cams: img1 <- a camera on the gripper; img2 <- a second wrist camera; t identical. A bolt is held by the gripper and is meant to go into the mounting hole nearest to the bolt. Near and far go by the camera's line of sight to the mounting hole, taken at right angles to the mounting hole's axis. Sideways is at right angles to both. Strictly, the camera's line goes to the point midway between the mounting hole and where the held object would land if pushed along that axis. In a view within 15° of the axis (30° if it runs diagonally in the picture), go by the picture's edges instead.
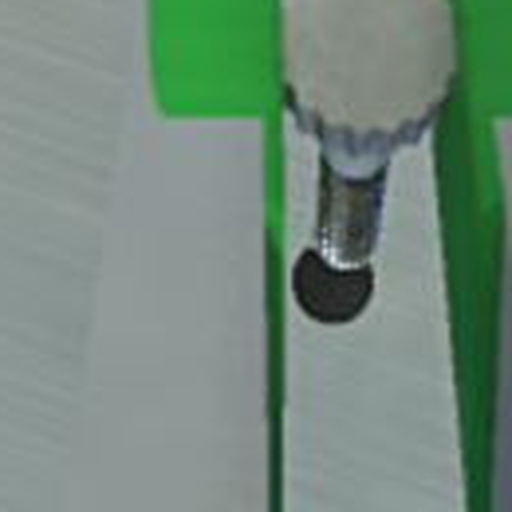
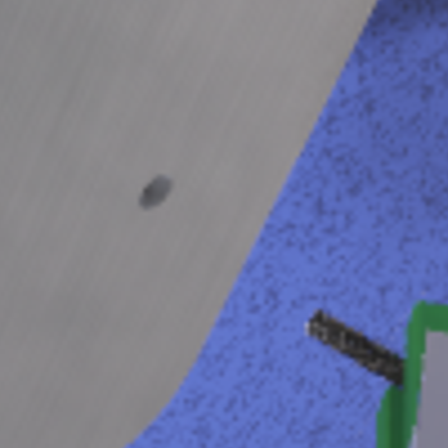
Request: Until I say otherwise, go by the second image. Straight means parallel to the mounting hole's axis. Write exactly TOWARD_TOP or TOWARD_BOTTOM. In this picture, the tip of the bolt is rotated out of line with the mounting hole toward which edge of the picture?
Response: TOWARD_BOTTOM

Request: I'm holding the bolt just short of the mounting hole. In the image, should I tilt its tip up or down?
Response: Up

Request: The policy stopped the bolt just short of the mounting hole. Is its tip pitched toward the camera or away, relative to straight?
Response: Its tip is pitched toward the camera.

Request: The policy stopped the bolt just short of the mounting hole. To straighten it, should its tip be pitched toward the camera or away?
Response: Its tip should be pitched away from the camera.

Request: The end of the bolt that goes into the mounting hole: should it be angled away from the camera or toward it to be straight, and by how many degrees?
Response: Away from the camera, 9°

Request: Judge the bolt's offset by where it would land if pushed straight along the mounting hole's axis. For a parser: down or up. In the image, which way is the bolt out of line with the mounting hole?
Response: up

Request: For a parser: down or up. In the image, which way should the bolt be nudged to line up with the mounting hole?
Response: down
